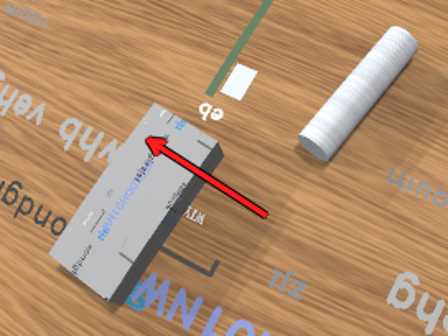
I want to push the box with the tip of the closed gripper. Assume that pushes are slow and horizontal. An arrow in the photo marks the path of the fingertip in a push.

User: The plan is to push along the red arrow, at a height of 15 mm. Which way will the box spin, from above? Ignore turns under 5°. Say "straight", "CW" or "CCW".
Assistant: CCW
